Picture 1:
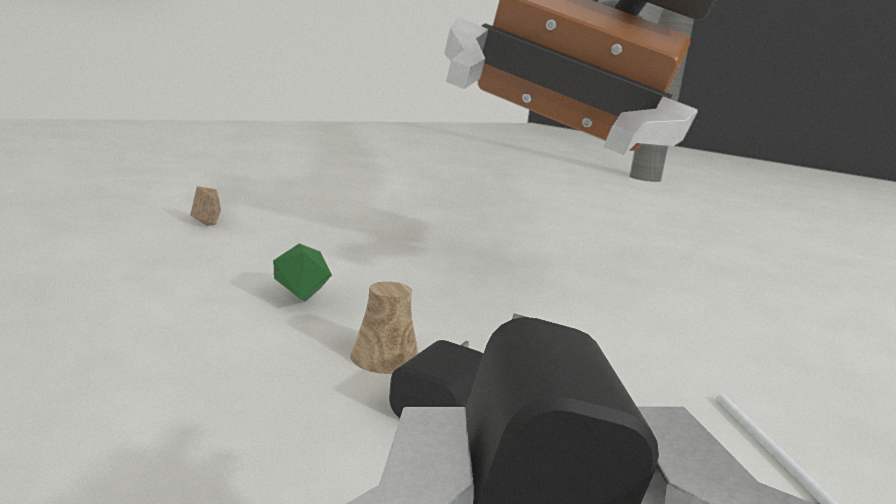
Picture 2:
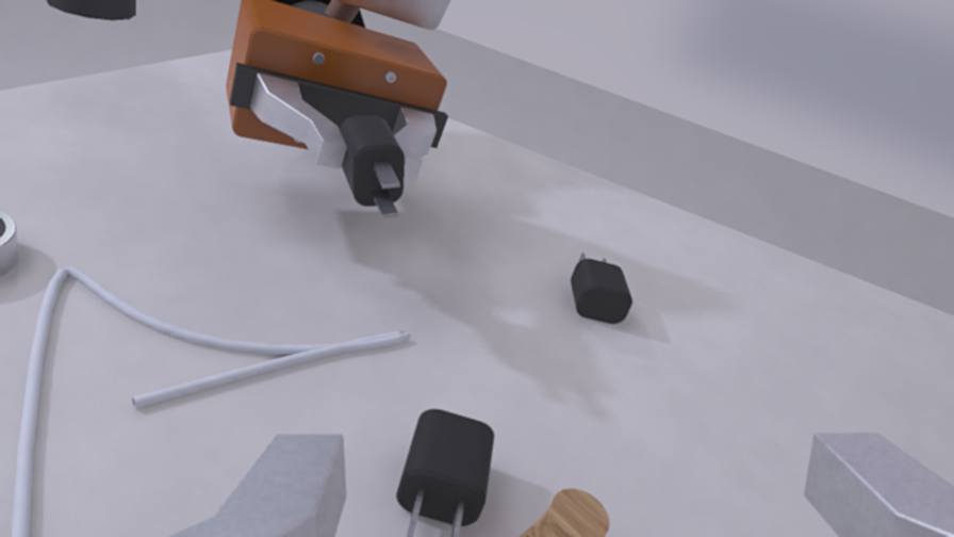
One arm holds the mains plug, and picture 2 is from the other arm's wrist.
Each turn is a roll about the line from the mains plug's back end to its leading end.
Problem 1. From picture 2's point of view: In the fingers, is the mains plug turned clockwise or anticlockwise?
anticlockwise
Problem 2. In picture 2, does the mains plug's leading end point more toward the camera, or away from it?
toward
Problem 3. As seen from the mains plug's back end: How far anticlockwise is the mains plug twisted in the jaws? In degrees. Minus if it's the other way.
-16
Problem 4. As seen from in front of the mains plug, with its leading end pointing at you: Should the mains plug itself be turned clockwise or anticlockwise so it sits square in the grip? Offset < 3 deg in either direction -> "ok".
clockwise
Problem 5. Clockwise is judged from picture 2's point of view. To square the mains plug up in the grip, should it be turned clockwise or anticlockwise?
clockwise
